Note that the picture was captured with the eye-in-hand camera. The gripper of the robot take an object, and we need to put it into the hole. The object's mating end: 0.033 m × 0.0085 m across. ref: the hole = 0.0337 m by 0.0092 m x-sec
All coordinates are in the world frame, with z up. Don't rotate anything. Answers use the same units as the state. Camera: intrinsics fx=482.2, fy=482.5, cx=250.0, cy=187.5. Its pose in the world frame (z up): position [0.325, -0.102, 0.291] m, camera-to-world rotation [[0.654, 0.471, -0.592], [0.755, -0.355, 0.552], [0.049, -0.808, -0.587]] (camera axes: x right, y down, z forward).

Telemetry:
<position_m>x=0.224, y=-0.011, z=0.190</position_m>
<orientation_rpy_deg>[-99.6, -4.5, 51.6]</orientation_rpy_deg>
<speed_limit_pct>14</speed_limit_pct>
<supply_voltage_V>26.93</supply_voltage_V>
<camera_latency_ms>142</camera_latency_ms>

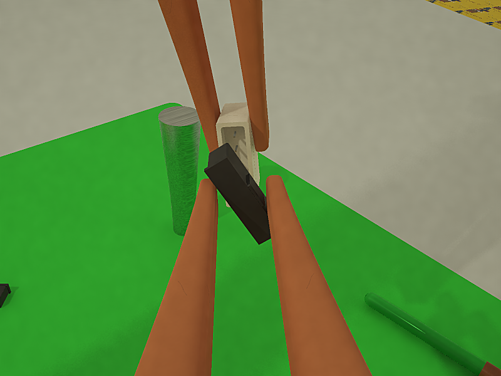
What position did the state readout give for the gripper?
x=0.224, y=-0.011, z=0.190
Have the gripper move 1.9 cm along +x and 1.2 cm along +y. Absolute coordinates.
x=0.243, y=0.001, z=0.190
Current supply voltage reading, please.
26.93 V
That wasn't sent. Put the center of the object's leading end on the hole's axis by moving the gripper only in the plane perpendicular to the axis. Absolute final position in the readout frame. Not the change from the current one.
x=0.221, y=-0.014, z=0.189
